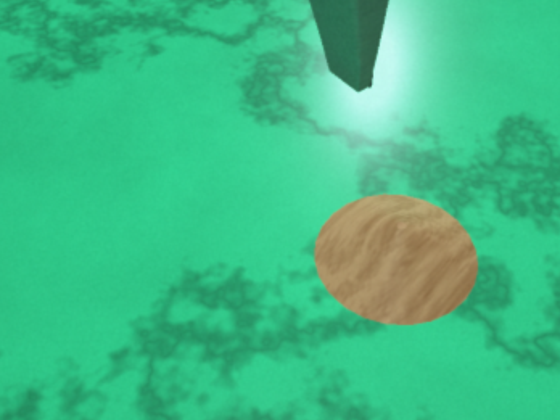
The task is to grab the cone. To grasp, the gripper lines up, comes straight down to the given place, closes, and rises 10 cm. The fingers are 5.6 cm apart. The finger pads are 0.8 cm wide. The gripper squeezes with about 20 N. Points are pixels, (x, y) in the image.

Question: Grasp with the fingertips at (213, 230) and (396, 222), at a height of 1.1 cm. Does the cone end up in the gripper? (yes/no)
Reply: no
